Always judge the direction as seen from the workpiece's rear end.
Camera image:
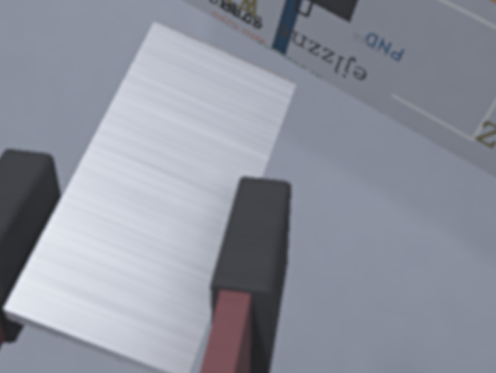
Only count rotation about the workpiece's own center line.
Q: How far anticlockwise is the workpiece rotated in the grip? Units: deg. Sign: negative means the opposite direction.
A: -18
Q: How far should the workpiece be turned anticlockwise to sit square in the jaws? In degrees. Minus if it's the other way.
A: 18
